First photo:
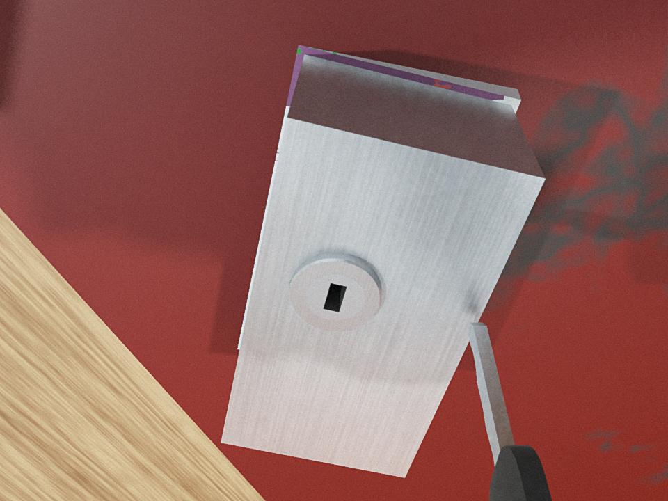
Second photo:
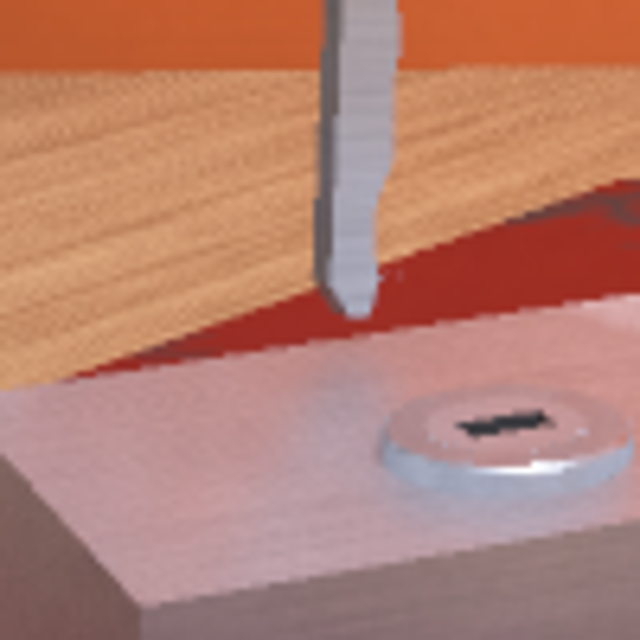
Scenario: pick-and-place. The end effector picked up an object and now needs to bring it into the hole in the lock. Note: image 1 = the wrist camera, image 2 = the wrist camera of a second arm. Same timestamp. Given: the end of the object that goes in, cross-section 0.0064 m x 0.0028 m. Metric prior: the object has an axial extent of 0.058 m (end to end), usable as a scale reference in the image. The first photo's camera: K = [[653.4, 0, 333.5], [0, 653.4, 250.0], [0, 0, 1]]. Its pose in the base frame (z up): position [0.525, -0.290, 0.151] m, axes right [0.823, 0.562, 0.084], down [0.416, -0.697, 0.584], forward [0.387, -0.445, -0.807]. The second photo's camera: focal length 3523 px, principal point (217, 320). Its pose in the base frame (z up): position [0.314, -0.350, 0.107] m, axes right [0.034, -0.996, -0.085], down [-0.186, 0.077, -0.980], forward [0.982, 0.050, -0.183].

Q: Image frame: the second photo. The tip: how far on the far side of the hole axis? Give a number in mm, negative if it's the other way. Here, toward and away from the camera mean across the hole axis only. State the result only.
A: +27.7

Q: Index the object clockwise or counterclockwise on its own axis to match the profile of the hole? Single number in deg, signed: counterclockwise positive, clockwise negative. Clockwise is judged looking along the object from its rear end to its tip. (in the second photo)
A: -13

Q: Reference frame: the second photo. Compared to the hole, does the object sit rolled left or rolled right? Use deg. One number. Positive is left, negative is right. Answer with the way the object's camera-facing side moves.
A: -13

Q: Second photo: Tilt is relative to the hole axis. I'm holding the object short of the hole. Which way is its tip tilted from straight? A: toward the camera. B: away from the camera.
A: A

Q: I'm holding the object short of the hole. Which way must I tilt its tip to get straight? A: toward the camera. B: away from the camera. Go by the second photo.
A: B

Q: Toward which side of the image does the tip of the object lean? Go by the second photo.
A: Left

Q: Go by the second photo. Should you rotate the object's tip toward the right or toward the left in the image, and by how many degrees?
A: Toward the right, 4°
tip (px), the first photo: (475, 325)
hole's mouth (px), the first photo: (334, 297)
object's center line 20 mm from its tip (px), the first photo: (492, 404)
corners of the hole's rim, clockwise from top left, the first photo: (330, 282), (347, 286), (339, 312), (323, 308)
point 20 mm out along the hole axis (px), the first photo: (329, 365)
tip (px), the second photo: (350, 313)
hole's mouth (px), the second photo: (506, 424)
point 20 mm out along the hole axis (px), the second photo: (502, 175)
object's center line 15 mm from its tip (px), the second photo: (358, 139)
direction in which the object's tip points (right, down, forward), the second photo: [-0.04, 0.98, 0.21]
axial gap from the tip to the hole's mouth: 0.3 mm
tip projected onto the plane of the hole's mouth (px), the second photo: (350, 317)
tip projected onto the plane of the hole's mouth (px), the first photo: (475, 324)

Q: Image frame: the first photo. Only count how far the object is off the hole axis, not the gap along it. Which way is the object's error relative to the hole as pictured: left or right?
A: Right

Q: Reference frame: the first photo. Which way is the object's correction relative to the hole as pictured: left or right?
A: Left
